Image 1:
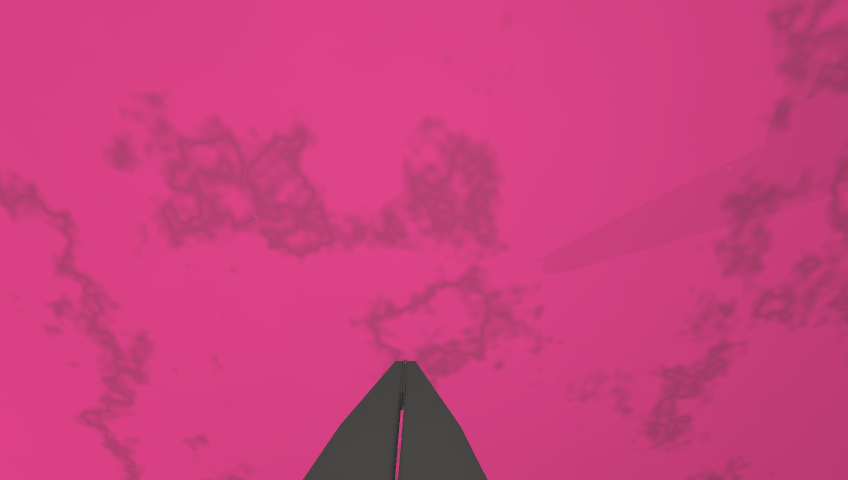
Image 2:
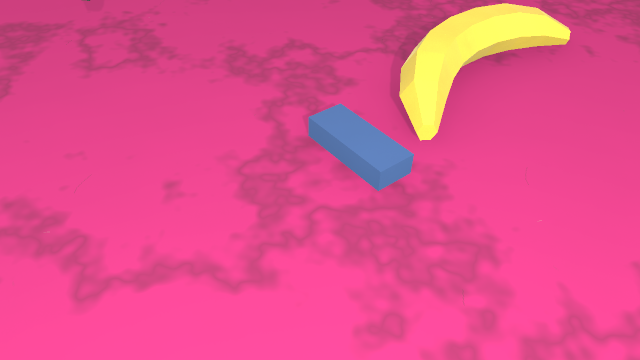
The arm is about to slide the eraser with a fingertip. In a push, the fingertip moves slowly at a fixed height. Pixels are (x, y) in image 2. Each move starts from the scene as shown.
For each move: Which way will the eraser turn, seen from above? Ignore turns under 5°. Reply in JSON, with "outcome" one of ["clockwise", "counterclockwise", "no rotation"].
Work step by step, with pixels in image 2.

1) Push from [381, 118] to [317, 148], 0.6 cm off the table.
Center of mass: [358, 144]
Looking along the push, its line passes 1.1 cm right of the center of mass.
Pushing on the right turns it counterclockwise.
Answer: {"outcome": "counterclockwise"}

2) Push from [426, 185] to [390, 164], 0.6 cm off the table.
Center of mass: [358, 144]
The line of the push goes through the center of mass.
That leaves almost no lever to turn it.
Answer: {"outcome": "no rotation"}

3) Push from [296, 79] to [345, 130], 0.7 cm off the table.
Center of mass: [358, 144]
Looking along the push, its line passes 0.1 cm right of the center of mass.
That leaves almost no lever to turn it.
Answer: {"outcome": "no rotation"}

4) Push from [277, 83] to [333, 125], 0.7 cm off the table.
Center of mass: [358, 144]
The line of the push goes through the center of mass.
That leaves almost no lever to turn it.
Answer: {"outcome": "no rotation"}
